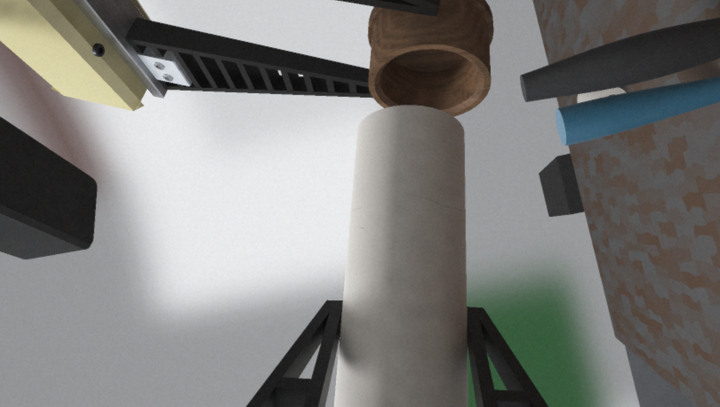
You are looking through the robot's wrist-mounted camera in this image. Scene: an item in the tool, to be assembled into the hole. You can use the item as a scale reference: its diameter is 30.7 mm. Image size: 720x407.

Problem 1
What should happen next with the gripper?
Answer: Shift the item 5.1 mm to the right and 6.2 mm further from the camera. Then guide it straight in.
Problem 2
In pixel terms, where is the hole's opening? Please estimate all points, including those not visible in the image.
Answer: (428, 86)
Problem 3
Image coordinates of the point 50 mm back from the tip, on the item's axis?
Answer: (404, 311)
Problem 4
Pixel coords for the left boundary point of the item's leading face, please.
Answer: (357, 134)
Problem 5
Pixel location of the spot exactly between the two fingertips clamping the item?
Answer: (404, 311)
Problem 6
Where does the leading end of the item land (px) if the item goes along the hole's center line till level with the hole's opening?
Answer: (412, 74)
